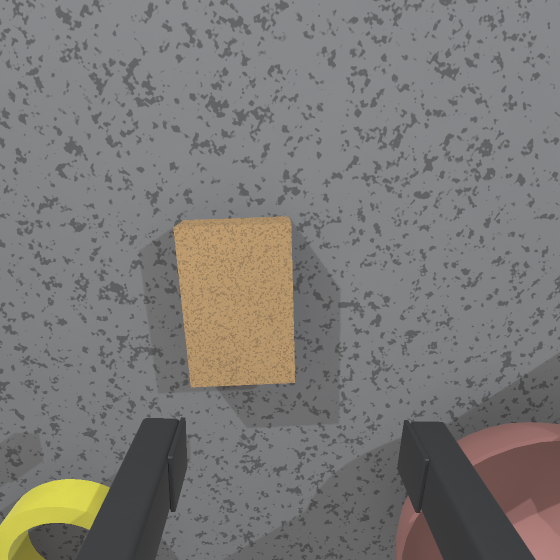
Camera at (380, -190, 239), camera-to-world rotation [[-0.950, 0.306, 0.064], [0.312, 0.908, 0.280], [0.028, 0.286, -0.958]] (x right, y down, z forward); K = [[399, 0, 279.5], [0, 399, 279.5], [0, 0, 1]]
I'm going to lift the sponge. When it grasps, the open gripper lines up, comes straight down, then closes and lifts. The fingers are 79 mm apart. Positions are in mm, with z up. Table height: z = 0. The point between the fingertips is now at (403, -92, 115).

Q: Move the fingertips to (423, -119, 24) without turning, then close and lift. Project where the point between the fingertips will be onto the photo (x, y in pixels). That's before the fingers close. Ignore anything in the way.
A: (236, 308)

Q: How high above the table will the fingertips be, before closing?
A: 24 mm

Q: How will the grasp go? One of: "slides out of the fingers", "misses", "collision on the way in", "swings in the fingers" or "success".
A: success

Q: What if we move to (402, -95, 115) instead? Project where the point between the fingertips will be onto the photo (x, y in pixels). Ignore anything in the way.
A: (294, 436)

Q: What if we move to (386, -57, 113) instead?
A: (362, 498)

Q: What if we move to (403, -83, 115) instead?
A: (301, 461)

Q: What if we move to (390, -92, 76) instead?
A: (315, 378)

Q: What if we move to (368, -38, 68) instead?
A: (386, 446)

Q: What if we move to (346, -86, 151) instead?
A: (504, 492)

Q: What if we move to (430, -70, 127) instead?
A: (245, 536)

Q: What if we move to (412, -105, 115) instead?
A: (259, 422)
